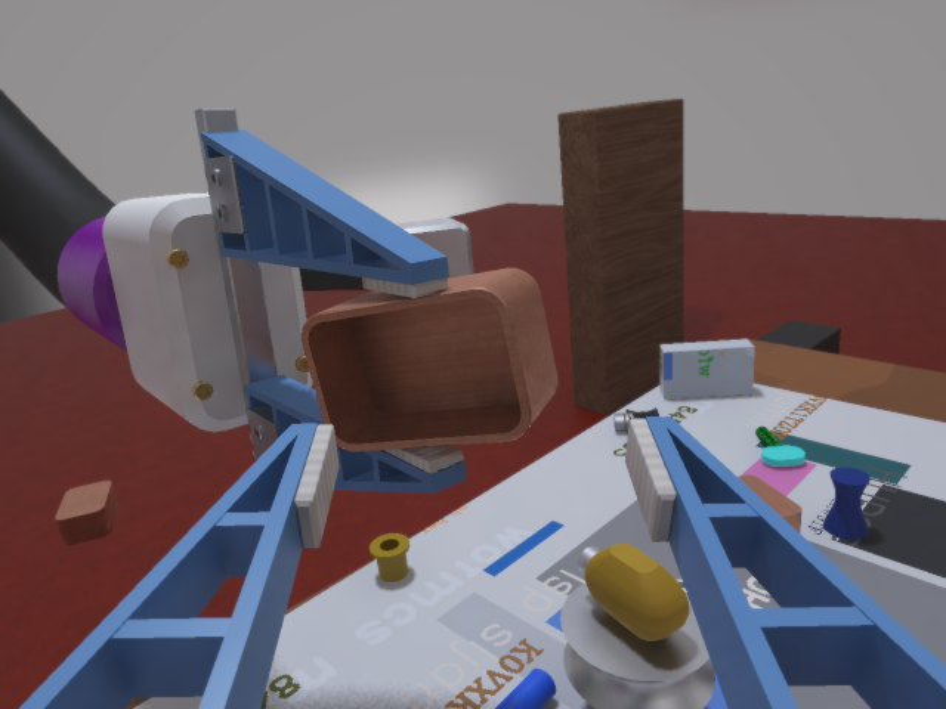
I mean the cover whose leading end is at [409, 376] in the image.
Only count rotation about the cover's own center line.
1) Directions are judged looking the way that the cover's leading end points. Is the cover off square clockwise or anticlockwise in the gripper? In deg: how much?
9° clockwise
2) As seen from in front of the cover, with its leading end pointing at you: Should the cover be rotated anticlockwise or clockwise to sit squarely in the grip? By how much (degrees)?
9° clockwise
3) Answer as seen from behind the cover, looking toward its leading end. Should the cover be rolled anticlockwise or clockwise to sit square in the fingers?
anticlockwise
